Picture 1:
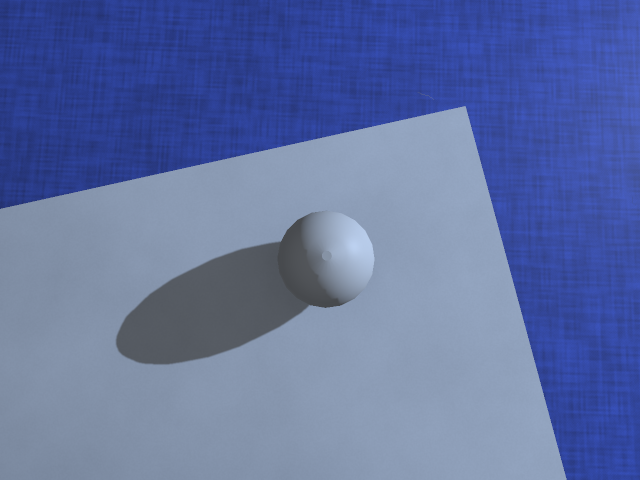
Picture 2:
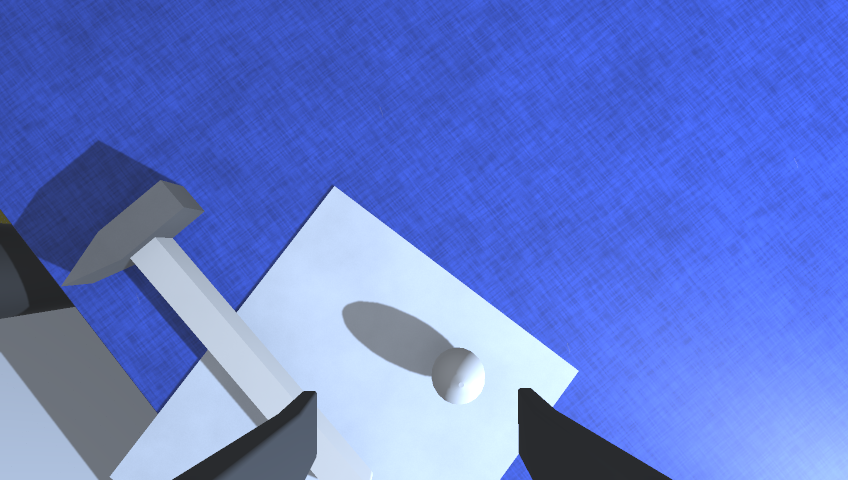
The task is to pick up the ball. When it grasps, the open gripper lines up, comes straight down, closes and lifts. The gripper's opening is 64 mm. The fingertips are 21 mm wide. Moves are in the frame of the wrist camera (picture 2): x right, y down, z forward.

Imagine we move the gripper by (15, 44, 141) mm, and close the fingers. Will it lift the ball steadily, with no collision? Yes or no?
Yes
